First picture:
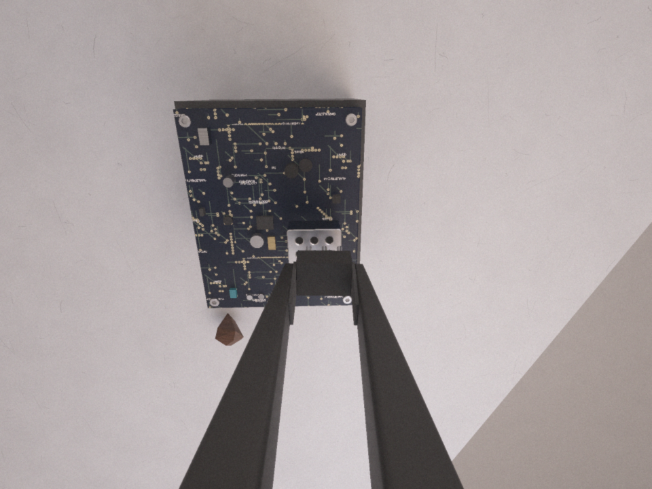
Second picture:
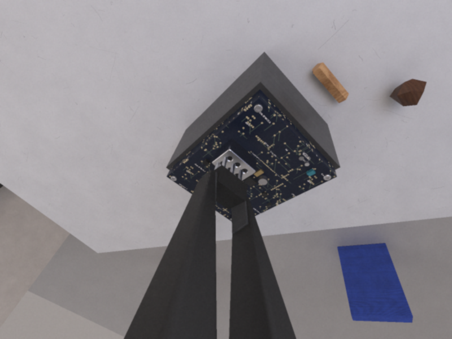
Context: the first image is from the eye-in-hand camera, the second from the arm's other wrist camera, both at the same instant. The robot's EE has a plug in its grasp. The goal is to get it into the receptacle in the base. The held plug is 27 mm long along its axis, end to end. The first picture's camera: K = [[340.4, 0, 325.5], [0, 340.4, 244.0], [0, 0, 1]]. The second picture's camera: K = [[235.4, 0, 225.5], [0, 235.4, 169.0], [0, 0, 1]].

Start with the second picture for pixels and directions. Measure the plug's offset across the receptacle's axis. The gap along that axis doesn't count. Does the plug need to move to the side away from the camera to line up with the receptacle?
Yes
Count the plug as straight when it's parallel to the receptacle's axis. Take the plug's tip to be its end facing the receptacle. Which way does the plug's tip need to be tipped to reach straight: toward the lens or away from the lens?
Away from the lens, by 2°.
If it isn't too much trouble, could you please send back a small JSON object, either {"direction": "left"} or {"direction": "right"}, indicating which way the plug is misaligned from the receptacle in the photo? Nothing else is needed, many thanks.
{"direction": "left"}
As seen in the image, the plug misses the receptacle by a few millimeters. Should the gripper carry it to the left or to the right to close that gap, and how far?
To the right, 3.0 mm
